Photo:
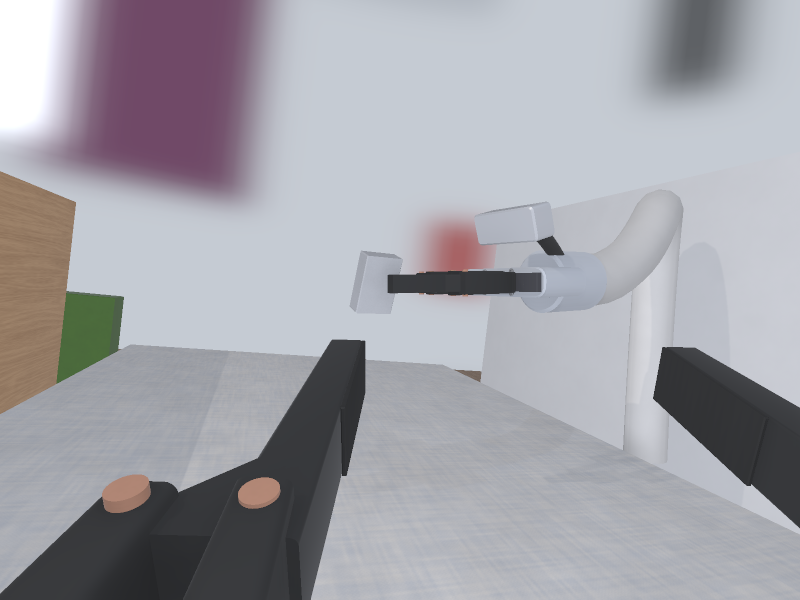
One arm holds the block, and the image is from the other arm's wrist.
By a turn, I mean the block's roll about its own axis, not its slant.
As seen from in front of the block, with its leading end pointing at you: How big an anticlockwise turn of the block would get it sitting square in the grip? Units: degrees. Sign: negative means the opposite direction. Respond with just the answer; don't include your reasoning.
19
